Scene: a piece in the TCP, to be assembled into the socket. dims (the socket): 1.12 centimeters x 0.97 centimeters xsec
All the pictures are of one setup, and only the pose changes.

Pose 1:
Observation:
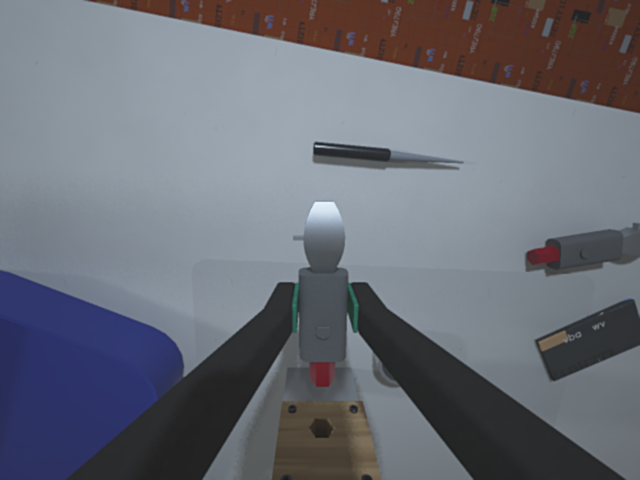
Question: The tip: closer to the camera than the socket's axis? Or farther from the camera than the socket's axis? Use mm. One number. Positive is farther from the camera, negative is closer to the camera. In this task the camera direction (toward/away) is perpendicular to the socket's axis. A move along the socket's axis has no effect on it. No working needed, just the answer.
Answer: 0.0

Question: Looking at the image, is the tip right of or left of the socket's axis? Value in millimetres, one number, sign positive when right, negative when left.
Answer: 0.0

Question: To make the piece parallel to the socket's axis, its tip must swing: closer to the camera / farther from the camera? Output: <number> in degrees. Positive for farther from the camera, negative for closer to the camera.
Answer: 0

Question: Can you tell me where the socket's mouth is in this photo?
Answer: (321, 427)

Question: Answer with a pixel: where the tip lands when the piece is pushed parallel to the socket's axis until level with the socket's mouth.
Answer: (321, 427)

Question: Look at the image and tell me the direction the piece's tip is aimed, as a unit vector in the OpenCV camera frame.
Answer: [0.00, 0.97, 0.23]

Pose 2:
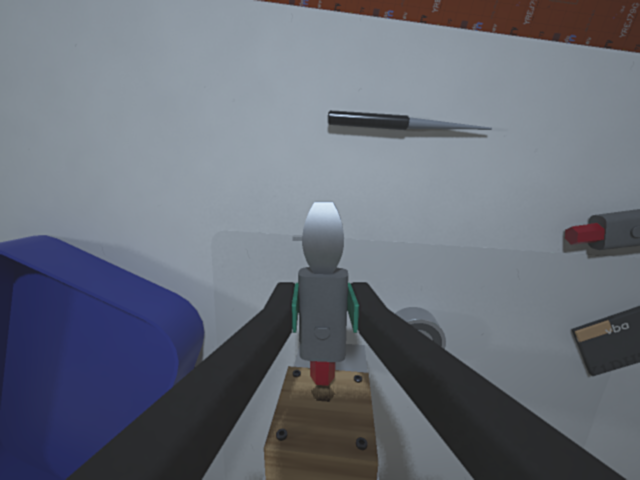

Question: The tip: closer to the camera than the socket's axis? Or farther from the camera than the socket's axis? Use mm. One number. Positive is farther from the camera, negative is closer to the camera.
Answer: -3.1

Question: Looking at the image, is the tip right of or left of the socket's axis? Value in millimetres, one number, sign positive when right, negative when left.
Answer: -0.5

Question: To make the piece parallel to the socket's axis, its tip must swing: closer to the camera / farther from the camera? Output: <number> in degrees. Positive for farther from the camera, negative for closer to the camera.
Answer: 0

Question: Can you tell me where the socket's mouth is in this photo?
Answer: (323, 392)

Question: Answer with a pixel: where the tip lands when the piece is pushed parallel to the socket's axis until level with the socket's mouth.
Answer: (322, 397)

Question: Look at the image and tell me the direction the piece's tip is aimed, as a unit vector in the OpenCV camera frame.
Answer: [0.00, 0.97, 0.26]
